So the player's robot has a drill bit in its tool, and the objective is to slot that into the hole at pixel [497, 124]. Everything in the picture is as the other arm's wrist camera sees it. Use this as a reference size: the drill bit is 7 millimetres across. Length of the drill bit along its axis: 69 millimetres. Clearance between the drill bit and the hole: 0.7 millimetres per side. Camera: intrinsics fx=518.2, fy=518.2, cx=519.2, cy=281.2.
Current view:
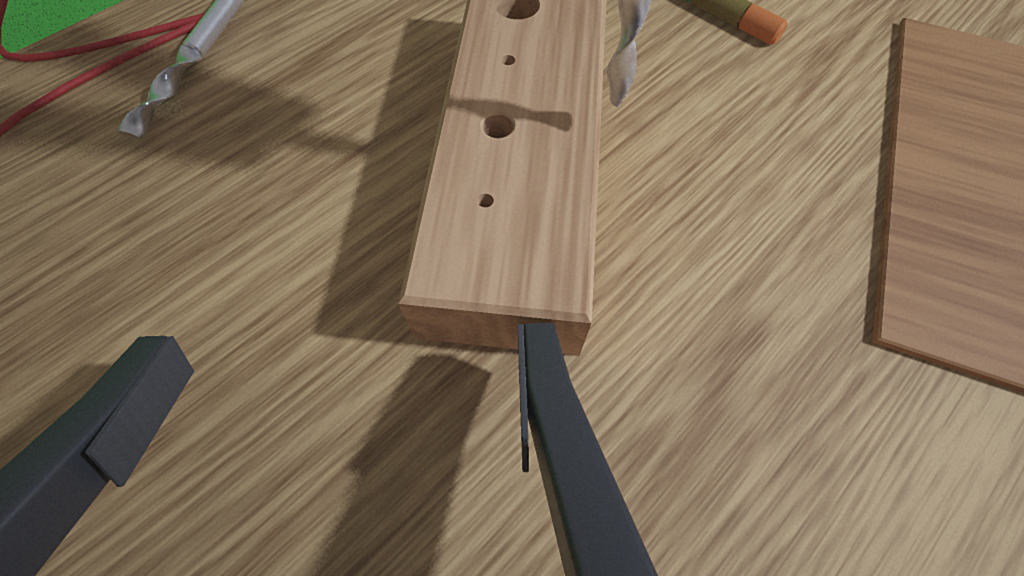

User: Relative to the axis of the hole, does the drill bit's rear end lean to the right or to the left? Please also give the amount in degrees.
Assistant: 1.4° left
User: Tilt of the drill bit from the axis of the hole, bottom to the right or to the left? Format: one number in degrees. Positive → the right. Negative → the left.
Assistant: 1.4
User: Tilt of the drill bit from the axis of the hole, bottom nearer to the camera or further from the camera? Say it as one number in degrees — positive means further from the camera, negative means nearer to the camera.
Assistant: -3.4
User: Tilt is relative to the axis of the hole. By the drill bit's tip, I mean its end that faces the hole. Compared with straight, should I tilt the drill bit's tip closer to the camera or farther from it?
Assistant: Farther from the camera.
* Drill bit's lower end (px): [615, 97]
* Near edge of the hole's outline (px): [495, 136]
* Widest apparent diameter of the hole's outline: 31 px
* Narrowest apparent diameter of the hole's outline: 24 px
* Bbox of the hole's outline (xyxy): [482, 113, 513, 136]
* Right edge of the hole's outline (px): [513, 126]
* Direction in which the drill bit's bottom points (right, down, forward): [0.01, 0.50, 0.87]
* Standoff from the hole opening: 10 mm
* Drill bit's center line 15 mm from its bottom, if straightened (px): [627, 45]
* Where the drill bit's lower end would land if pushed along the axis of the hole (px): [608, 126]
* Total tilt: 3.7°
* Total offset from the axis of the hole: 30 mm
